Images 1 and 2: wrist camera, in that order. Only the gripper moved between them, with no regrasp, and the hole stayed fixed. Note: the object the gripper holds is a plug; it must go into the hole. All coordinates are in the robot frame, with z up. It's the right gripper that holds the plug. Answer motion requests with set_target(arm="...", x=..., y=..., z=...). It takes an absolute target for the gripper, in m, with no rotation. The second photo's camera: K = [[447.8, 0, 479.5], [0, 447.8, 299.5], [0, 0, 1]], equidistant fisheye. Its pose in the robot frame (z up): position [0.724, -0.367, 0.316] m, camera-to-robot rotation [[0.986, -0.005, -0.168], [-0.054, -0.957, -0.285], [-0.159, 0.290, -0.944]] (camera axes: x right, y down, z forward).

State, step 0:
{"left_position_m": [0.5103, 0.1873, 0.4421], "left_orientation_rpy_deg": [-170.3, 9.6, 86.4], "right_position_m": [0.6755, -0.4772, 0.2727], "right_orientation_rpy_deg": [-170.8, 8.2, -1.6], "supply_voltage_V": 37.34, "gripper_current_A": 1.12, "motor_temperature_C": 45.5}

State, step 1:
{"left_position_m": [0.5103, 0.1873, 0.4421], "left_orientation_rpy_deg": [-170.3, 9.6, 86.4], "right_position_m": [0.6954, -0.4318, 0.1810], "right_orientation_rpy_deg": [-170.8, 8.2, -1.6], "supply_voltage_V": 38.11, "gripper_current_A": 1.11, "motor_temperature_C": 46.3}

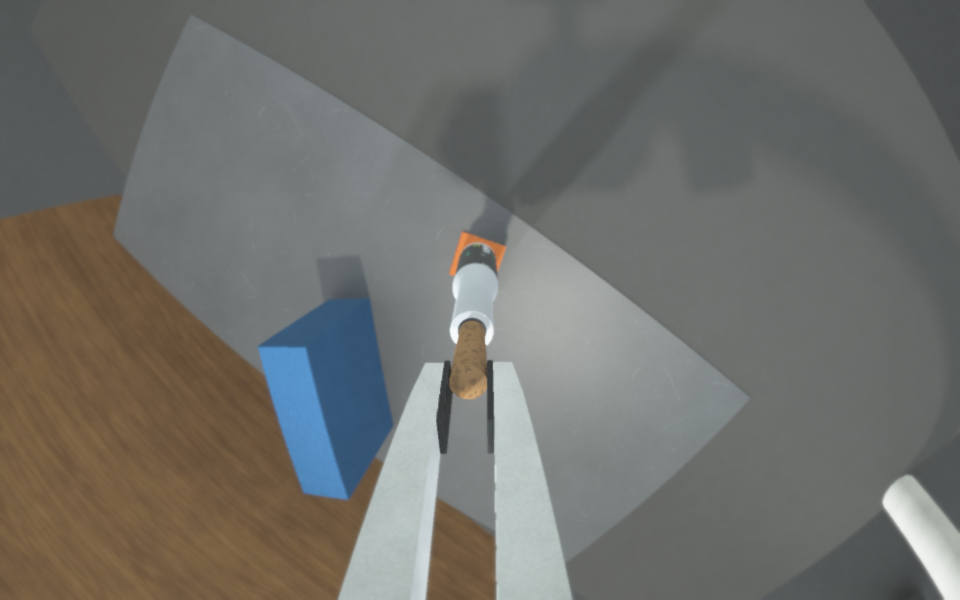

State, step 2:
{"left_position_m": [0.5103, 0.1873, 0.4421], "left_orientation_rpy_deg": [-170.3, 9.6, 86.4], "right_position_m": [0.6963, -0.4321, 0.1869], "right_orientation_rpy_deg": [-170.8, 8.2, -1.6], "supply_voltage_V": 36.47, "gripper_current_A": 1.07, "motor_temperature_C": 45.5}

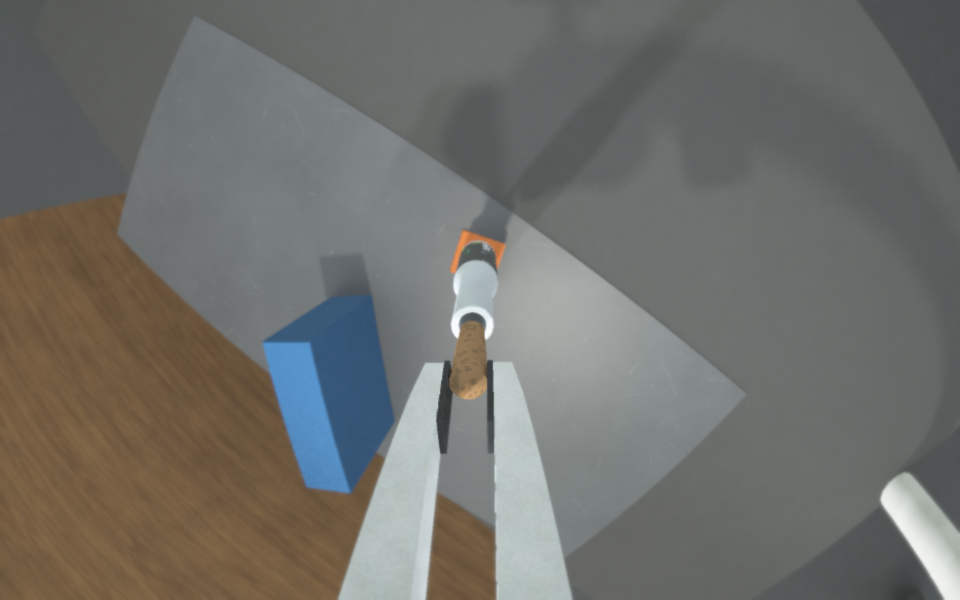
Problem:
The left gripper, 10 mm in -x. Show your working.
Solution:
Now at [0.5103, 0.1873, 0.4421]
Move by [-0.0100, 0.0000, 0.0000]
x: 0.5103 - 0.0100 = 0.5003
y: 0.1873 + 0.0000 = 0.1873
z: 0.4421 + 0.0000 = 0.4421
Answer: set_target(arm="left", x=0.5003, y=0.1873, z=0.4421)
